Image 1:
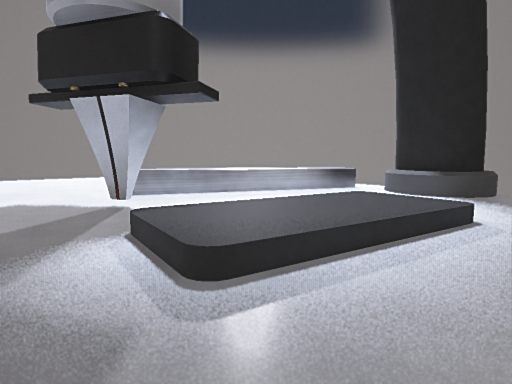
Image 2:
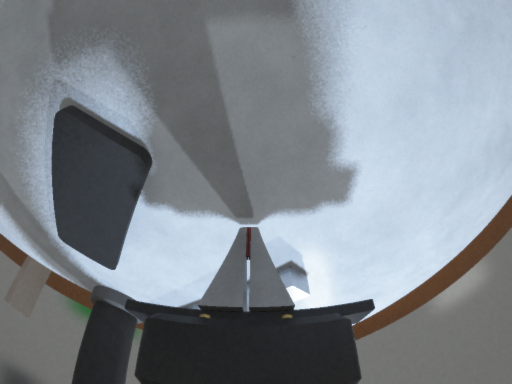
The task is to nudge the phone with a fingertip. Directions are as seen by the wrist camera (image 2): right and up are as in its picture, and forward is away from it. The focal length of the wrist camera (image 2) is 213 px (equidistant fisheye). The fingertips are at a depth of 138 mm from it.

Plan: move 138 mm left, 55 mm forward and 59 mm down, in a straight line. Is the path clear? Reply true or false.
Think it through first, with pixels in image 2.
Path of the gripper's tip: (249, 228) to (125, 268)
Height above the table: 4 mm to -5 mm
After 72 mm, a finger hits the table at (176, 254).
Answer: false

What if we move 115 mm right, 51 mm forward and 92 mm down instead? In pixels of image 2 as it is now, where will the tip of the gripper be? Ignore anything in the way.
(359, 301)
